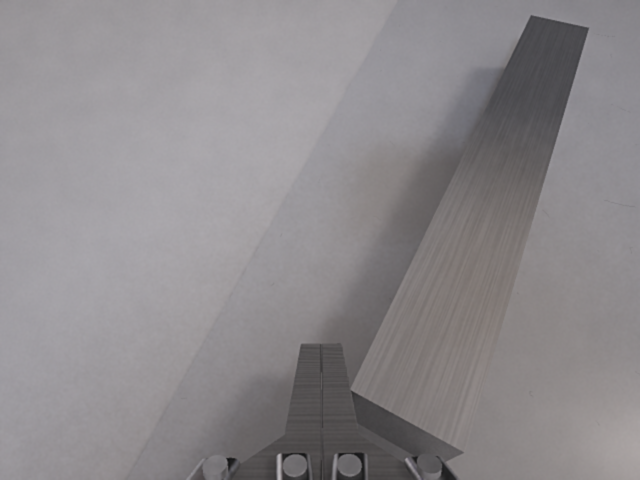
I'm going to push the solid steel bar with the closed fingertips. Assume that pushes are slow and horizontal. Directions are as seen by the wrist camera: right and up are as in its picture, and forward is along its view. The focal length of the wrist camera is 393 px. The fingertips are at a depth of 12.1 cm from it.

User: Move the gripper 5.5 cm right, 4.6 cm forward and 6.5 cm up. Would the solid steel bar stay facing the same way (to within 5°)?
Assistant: Yes.
